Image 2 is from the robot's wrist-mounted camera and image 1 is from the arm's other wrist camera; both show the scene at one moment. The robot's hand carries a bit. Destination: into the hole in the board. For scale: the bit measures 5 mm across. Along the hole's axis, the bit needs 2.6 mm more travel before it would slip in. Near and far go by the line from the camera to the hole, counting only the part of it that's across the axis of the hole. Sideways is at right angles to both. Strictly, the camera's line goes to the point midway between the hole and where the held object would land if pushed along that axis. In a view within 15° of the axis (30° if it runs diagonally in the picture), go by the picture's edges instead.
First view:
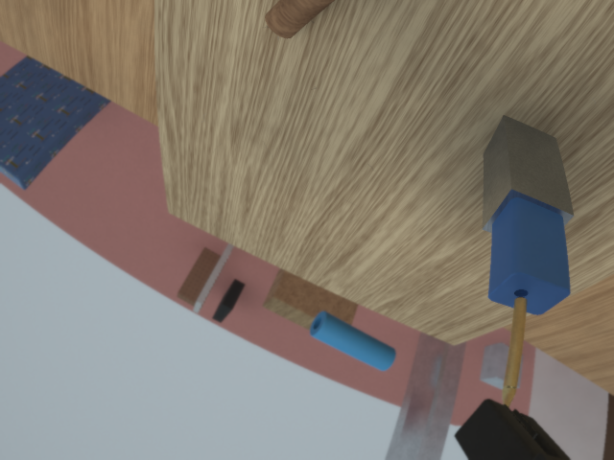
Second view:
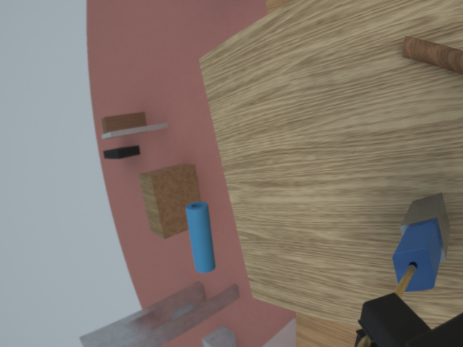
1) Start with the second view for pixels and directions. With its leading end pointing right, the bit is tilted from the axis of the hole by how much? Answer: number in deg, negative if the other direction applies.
4
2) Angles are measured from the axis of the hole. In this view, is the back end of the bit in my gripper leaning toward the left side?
Yes
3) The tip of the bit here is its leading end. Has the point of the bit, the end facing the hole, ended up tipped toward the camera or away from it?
Toward the camera
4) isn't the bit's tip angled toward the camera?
yes
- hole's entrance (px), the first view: (521, 293)
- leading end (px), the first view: (520, 299)
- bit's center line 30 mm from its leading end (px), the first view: (511, 379)
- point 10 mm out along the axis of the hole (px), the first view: (520, 317)
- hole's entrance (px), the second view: (412, 265)
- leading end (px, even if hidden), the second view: (412, 268)
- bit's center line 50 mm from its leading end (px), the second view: (375, 329)
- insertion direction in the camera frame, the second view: [0.73, -0.22, 0.65]
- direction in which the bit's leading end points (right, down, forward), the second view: [0.77, -0.27, 0.58]
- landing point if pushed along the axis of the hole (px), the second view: (412, 265)
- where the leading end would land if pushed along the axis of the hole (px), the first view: (521, 293)
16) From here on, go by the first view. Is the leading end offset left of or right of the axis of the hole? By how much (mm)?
0.0 mm
